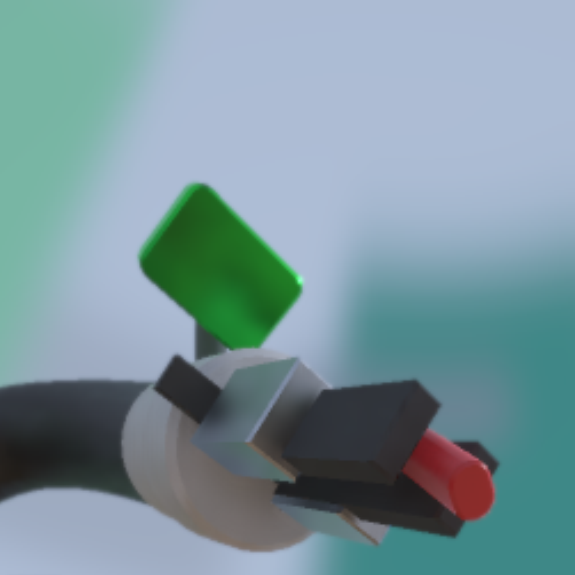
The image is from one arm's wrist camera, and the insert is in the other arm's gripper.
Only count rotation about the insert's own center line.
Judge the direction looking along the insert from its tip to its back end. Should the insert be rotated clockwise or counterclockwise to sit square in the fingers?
Counterclockwise

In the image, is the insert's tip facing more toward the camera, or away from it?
Toward
